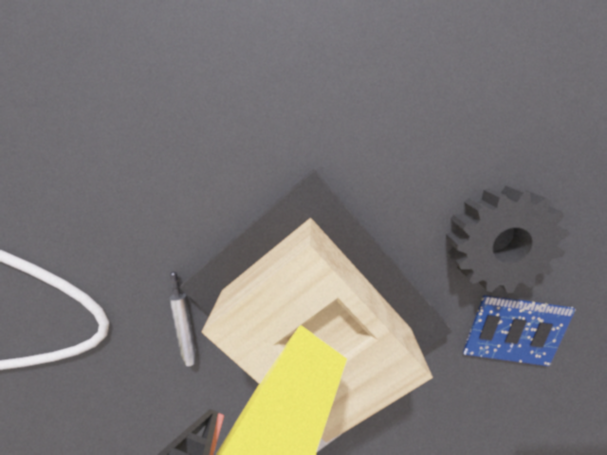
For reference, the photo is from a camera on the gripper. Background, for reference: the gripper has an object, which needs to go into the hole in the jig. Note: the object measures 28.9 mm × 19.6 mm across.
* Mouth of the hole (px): (324, 343)
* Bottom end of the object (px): (304, 366)
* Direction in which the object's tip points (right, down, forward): [0.33, -0.30, 0.89]
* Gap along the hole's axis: 15 mm
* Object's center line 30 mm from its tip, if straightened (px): (302, 440)
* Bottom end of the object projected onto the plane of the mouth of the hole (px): (305, 339)

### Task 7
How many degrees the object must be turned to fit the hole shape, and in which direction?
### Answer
20° clockwise

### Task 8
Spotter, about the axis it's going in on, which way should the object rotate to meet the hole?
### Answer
Clockwise

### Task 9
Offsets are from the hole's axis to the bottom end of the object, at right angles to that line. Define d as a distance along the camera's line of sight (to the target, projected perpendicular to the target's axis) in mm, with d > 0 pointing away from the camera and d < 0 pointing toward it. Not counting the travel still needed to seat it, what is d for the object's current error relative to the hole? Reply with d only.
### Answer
-2

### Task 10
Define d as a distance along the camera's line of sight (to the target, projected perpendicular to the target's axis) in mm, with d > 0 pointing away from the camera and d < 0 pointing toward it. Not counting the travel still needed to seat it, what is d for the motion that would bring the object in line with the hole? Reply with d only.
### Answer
2

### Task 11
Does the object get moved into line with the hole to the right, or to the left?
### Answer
right

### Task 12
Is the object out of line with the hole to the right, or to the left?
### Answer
left

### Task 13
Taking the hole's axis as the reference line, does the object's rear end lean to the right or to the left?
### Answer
Left
